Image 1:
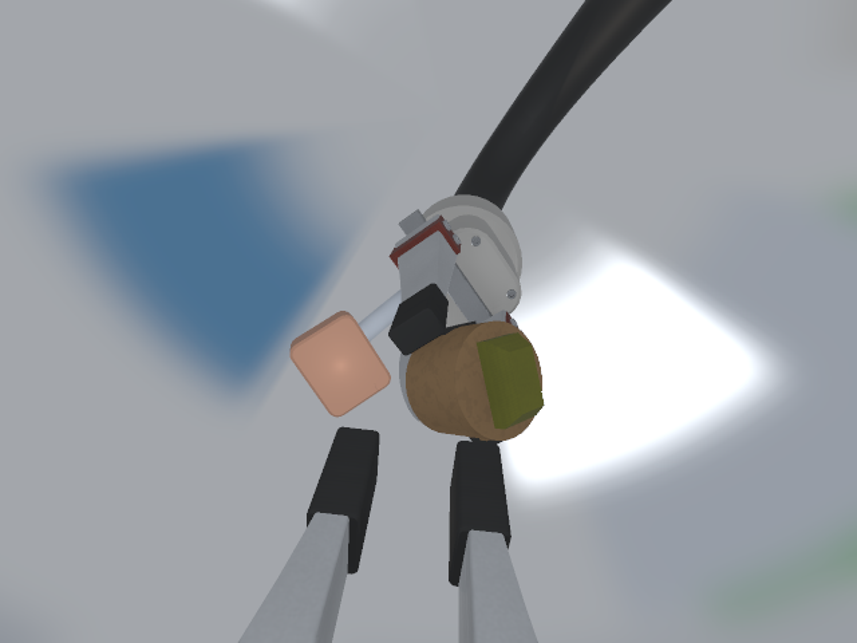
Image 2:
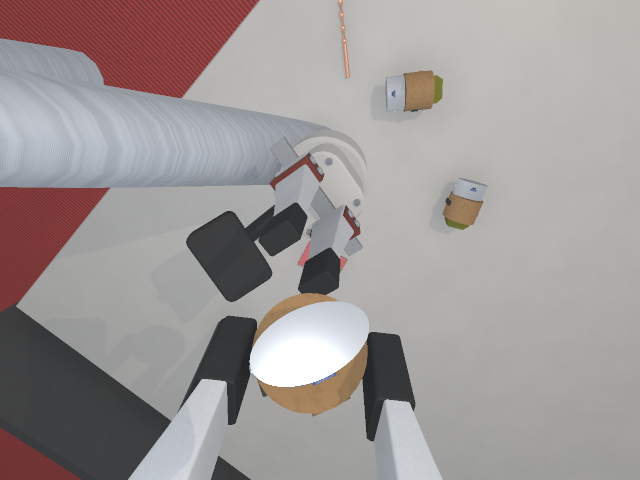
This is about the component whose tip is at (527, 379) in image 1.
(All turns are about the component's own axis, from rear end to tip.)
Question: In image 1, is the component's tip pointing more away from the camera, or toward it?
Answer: toward
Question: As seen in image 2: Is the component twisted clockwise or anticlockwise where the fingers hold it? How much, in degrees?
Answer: 29.4 degrees anticlockwise
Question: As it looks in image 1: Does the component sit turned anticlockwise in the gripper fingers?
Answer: no
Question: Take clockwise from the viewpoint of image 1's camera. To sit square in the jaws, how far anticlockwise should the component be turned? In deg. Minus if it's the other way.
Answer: 29.4
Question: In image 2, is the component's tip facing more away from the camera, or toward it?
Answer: away
